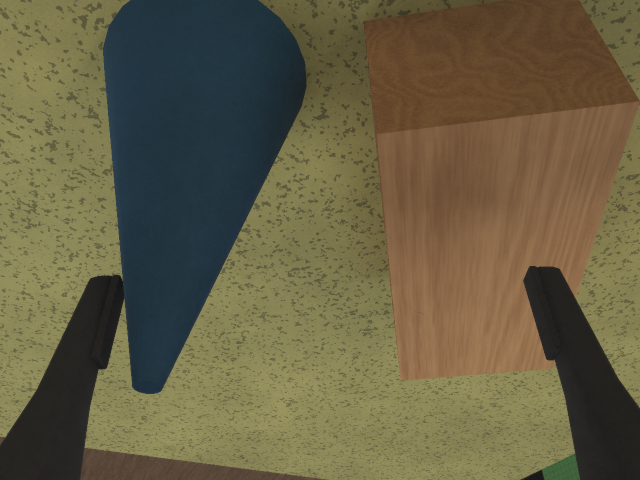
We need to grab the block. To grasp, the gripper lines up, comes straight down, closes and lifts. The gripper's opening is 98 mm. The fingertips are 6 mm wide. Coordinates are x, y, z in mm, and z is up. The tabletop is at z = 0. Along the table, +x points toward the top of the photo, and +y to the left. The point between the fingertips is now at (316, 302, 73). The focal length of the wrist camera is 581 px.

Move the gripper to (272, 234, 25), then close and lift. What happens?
It's held firmly, and lifts cleanly.
